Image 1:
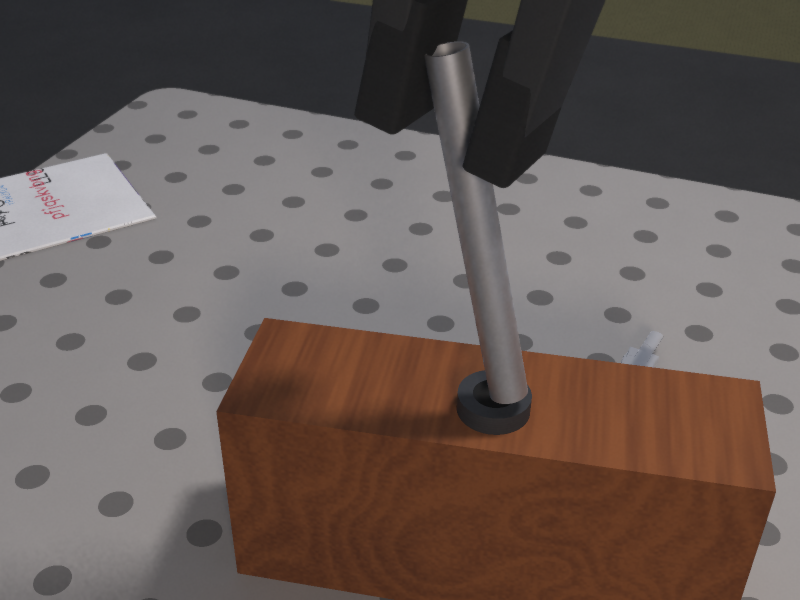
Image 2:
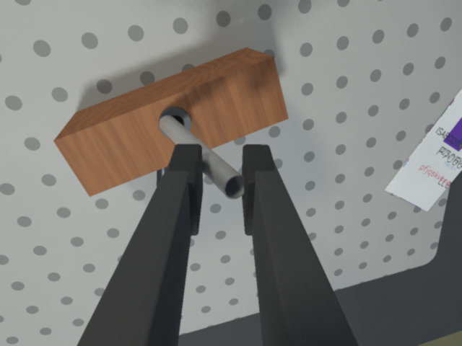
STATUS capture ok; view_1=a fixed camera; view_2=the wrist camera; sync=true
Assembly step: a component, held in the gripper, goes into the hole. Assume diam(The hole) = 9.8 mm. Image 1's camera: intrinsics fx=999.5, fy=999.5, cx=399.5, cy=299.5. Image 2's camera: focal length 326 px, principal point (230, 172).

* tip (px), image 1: (508, 392)
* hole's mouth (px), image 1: (494, 393)
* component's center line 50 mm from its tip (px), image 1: (471, 185)
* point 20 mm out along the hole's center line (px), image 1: (500, 322)
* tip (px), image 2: (167, 123)
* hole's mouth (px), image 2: (175, 124)
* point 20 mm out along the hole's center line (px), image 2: (178, 136)
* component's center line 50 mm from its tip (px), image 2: (203, 157)
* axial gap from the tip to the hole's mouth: 3.3 mm
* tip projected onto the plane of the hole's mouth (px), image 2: (167, 121)
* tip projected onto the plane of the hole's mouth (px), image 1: (507, 403)
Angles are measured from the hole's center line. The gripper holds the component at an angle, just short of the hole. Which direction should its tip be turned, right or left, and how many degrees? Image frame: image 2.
Right, 14 degrees
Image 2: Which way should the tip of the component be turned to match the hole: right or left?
Right
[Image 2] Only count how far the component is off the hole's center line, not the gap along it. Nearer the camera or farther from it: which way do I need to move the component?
Farther from it.
